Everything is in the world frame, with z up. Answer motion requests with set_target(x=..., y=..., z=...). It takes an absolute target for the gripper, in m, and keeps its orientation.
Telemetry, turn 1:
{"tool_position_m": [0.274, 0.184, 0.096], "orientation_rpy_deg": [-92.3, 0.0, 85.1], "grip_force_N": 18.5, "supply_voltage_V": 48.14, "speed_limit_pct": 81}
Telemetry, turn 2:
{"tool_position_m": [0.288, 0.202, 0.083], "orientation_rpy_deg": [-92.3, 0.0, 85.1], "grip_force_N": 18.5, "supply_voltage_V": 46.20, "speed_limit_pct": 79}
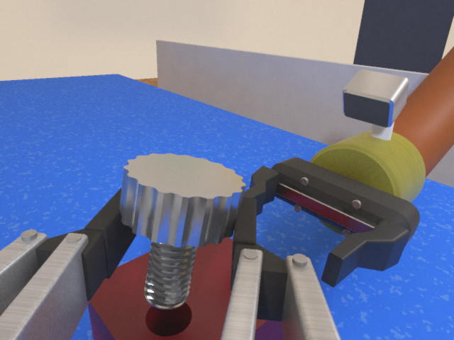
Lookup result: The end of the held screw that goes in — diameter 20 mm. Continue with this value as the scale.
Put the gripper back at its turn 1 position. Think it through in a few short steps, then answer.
Now at [0.288, 0.202, 0.083]
Move by [-0.014, -0.018, 0.013]
x: 0.288 - 0.014 = 0.274
y: 0.202 - 0.018 = 0.184
z: 0.083 + 0.013 = 0.096
Answer: set_target(x=0.274, y=0.184, z=0.096)
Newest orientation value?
[-92.3, 0.0, 85.1]
